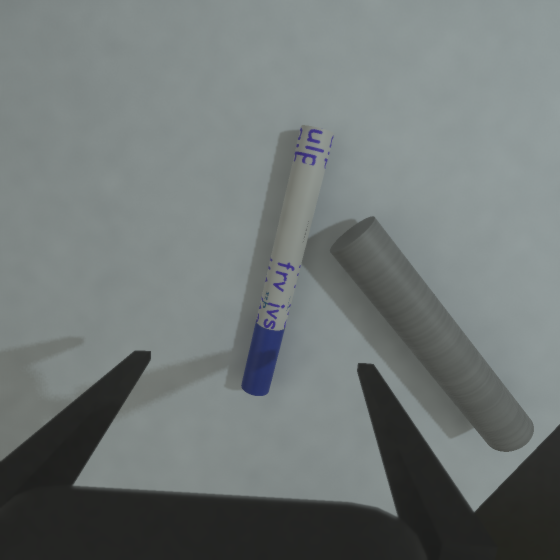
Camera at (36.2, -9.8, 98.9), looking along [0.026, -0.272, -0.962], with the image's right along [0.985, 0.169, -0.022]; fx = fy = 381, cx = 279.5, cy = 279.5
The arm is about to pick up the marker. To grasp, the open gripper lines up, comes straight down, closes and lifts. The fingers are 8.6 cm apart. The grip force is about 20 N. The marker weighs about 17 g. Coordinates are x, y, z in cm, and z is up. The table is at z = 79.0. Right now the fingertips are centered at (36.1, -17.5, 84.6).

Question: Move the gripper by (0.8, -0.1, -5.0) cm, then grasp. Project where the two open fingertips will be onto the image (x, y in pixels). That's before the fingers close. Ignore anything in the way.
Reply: (196, 317) and (355, 326)

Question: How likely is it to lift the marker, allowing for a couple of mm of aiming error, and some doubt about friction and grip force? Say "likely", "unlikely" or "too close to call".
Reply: likely
